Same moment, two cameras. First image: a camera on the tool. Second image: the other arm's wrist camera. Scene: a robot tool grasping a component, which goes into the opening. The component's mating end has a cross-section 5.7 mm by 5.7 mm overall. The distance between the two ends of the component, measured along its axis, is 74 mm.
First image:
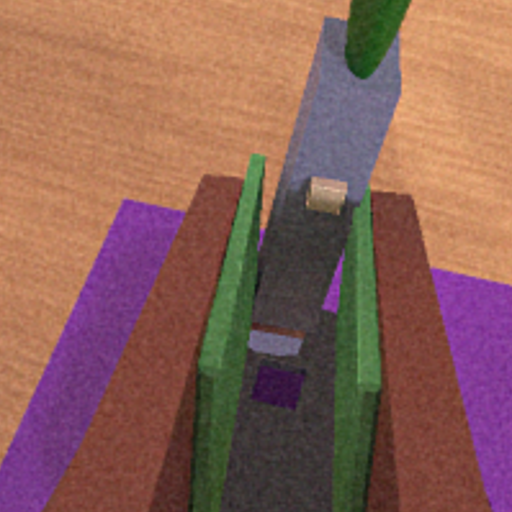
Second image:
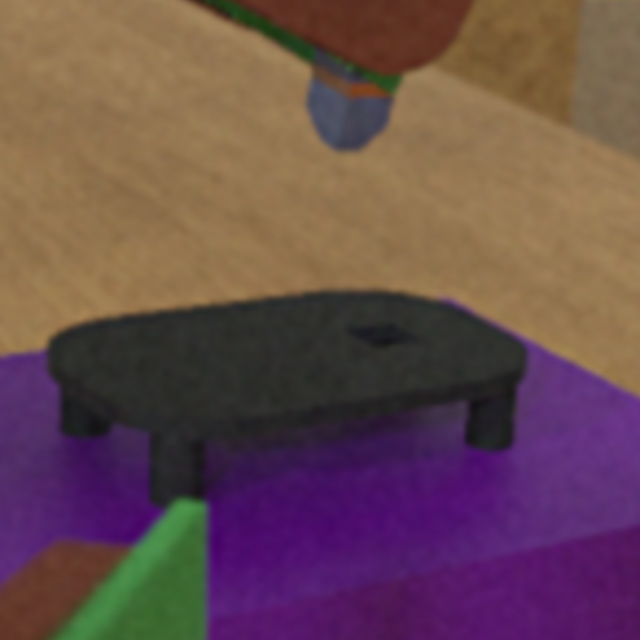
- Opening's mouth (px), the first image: (278, 383)
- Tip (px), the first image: (268, 343)
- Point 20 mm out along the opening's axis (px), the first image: (283, 296)
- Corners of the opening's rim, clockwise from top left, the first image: (261, 357), (306, 368), (295, 410), (249, 398)
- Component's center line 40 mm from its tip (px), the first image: (353, 80)
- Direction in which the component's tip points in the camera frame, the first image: [-0.17, 0.71, 0.68]
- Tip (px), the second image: (340, 147)
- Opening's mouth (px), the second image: (384, 334)
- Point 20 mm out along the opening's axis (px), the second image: (395, 137)
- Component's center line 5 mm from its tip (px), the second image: (350, 97)
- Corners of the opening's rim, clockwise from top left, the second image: (342, 328), (393, 322), (426, 339), (374, 347)
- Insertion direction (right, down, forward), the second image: [-0.10, 0.93, 0.36]
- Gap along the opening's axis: 19.4 mm
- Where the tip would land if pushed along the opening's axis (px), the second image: (331, 341)
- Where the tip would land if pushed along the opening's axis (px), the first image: (264, 425)
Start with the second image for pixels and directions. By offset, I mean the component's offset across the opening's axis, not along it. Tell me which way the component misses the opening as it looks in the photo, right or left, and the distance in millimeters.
Left, 5.2 millimeters
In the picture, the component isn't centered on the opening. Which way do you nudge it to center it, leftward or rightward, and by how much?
Rightward, 5.2 mm
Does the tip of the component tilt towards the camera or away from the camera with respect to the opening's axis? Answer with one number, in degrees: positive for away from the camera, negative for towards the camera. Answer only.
4
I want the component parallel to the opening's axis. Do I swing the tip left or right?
Right
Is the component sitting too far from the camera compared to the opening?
No
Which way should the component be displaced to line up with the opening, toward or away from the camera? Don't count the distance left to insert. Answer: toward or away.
away
